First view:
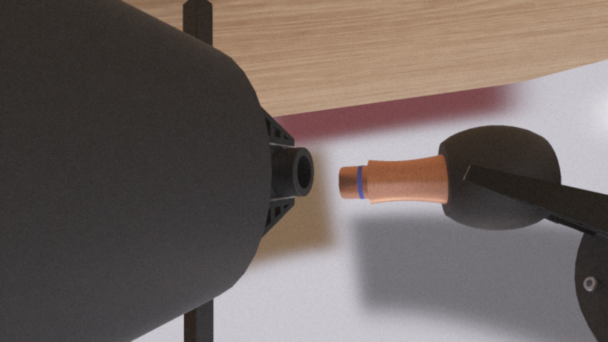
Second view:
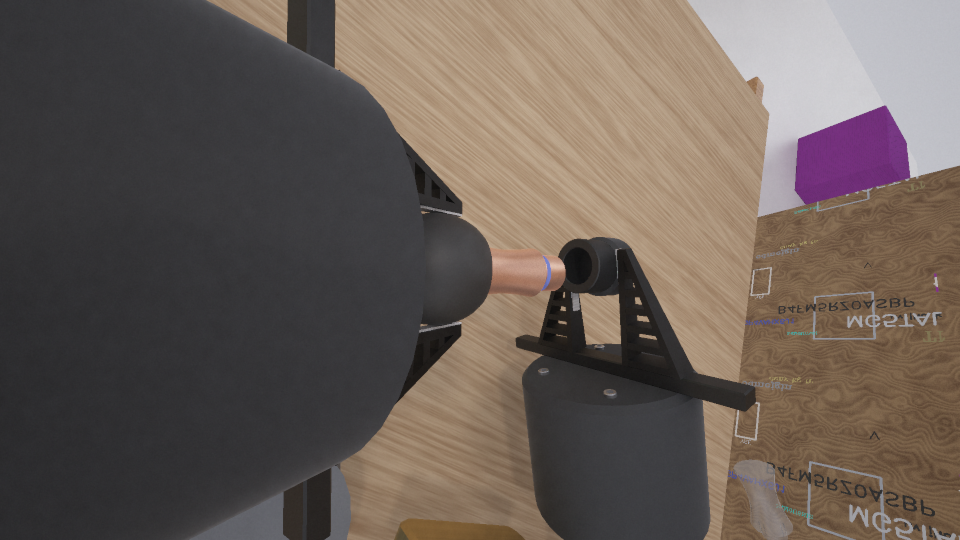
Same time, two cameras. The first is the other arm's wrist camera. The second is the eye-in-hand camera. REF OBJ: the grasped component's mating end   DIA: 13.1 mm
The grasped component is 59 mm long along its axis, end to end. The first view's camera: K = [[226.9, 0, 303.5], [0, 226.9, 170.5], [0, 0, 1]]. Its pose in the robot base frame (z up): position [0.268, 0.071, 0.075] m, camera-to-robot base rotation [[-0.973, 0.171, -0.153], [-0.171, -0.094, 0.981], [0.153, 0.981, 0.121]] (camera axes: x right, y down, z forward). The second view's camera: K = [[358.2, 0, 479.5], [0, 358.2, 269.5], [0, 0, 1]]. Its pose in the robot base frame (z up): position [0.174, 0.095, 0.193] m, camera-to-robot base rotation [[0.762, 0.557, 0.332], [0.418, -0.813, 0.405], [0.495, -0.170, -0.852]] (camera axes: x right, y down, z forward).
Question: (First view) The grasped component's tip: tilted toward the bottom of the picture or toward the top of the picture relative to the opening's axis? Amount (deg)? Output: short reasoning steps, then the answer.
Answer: Tip at (342, 182)
50 mm back along its center line: (496, 177)
If it were straight, that would be at (498, 185)
The difference has a component of 8.3 px toward the top of the picture
At about 3.16 px/mm, that's 8.3 / 3.16 = 2.6 mm
Its back end leans asin(2.6 / 50) = 3° that way, so its tip points toward the bottom of the picture
Answer: 3 deg down
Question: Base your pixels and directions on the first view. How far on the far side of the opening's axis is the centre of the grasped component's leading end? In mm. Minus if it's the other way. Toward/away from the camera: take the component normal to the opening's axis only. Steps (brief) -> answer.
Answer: The first view: tip at (342, 182), opening at (304, 171)
The second view: tip at (553, 273), opening at (576, 266)
Let g be the gap along the axis, d the offset away from the first view's camera, and s the offset downward in the first view
s ≈ 4.6 mm
In the first view it looks 15.2 mm out along the axis: 0.91 g + 0.42 d - 0.01 s = 15.2
In the second view it looks 2.9 mm across the axis (down is positive): -1.0 d + 0.01 s = 2.9
Solving: g = 18.1 mm, d = -2.9 mm
Answer: -2.9
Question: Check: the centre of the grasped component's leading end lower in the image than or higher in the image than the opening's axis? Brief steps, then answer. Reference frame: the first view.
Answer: Tip at (342, 182), opening at (304, 171)
Gap along the axis ≈ 18.1 mm
Pushed straight in, it lands at (302, 182)
Its miss has a component of 10.4 px toward the bottom of the picture
Scale that way ≈ 2.24 px/mm
Offset = 10.4 / 2.24 = 4.6 mm
Answer: Lower
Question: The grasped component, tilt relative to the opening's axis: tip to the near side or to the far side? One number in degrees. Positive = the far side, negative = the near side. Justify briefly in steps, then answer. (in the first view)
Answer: Tip at (342, 182)
50 mm back along its center line: (496, 177)
If it were straight, that would be at (498, 185)
The difference has a component of 1.4 px to the far side
At about 1.1 px/mm, that's 1.4 / 1.1 = 1.3 mm
Its back end leans asin(1.3 / 50) = 1° that way, so its tip points to the near side
Answer: -1
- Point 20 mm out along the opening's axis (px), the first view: (348, 171)
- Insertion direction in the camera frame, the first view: [-0.91, 0.01, 0.42]
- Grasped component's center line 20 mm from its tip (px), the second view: (509, 271)
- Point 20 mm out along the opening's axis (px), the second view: (540, 265)
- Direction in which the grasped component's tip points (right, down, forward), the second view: [0.85, 0.03, 0.53]
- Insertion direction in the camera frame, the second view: [0.82, 0.01, 0.57]
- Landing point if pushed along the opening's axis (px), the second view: (585, 273)
